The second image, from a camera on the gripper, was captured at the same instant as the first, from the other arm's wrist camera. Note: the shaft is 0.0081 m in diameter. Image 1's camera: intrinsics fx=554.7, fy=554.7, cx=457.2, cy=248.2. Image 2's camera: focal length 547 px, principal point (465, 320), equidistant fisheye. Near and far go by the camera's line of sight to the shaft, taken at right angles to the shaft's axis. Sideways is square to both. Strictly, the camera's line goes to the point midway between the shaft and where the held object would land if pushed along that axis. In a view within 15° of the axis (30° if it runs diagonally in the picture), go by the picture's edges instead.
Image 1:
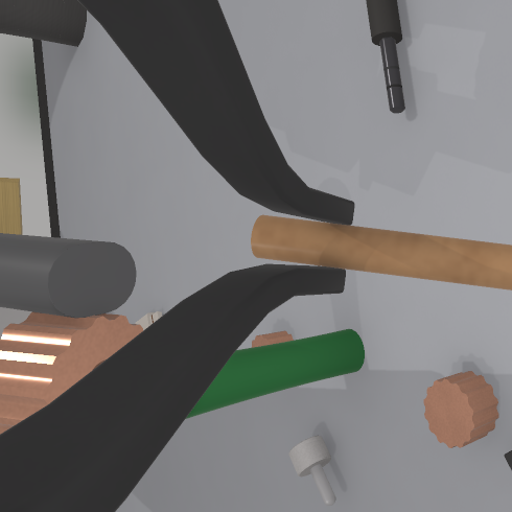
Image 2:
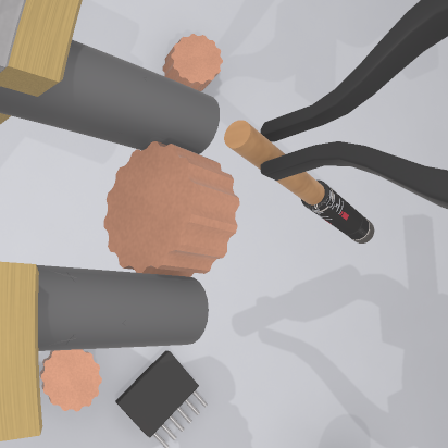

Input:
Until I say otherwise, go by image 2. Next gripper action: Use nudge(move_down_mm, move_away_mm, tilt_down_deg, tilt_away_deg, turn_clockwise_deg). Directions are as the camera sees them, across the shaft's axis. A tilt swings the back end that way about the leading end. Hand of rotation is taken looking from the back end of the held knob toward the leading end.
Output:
nudge(-21.7, 21.2, -7, -2, 0)
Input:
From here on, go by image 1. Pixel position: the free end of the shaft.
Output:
(261, 236)
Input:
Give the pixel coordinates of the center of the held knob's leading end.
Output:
(105, 382)
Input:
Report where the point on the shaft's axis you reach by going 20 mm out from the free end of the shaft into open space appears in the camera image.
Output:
(159, 223)
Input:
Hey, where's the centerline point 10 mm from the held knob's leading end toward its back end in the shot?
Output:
(59, 377)
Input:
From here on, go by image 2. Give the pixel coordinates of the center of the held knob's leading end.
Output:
(192, 217)
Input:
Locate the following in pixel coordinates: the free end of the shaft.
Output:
(237, 134)
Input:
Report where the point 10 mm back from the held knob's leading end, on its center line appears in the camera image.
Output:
(159, 209)
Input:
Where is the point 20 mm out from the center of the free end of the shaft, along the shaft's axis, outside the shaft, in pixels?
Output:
(196, 102)
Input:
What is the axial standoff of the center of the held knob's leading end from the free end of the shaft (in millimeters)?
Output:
24 mm
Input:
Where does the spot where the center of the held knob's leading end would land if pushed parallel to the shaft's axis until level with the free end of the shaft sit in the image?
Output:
(248, 242)
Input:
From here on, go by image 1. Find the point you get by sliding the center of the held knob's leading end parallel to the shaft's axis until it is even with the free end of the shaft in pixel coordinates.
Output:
(232, 401)
